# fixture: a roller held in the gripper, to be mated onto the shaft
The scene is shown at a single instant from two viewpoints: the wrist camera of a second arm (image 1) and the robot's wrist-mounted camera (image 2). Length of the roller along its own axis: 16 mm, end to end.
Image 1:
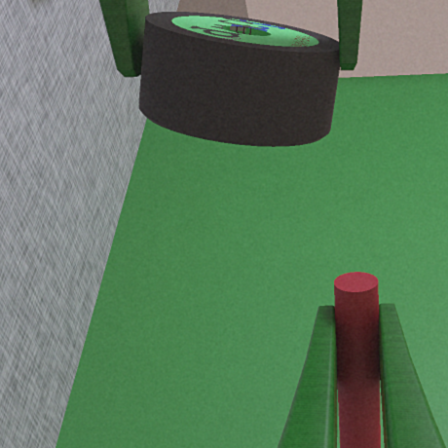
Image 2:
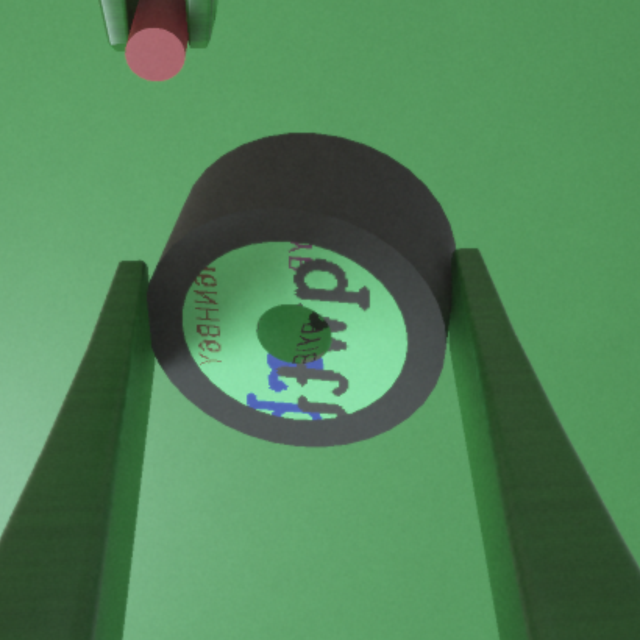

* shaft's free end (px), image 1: [356, 281]
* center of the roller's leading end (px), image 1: [236, 119]
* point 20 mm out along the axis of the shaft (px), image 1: [353, 175]
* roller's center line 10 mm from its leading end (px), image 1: [242, 65]
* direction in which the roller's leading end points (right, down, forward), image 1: [-0.17, 0.94, 0.30]
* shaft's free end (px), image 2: [155, 54]
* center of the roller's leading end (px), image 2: [318, 248]
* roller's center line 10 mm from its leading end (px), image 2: [303, 299]
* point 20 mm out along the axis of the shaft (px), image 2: [139, 126]
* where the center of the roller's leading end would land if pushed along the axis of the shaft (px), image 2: [316, 144]
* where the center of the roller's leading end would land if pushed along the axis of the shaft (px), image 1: [246, 250]
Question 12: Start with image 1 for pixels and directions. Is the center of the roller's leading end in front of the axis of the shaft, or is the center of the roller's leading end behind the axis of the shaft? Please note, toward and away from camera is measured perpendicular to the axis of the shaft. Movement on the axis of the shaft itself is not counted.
behind
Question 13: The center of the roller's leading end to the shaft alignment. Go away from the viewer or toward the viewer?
toward
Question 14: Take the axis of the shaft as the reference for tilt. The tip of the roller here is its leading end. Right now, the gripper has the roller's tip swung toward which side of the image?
Left
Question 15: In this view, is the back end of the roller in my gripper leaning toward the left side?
No
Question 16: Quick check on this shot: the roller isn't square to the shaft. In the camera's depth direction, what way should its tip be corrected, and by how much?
Away from the camera, 1.8°
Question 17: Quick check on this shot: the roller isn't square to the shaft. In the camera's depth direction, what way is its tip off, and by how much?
Toward the camera, 1.8°
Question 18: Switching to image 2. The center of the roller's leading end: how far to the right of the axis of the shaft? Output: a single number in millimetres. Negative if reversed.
23
